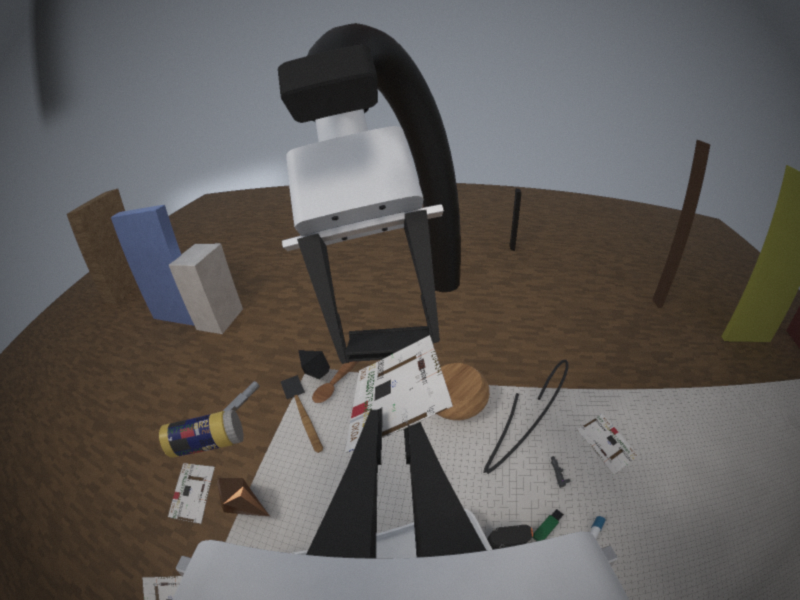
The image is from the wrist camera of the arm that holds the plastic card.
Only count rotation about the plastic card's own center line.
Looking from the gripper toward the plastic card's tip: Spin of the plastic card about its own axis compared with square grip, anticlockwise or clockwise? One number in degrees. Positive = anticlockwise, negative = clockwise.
27.9
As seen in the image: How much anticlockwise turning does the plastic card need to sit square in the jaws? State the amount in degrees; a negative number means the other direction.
-27.9
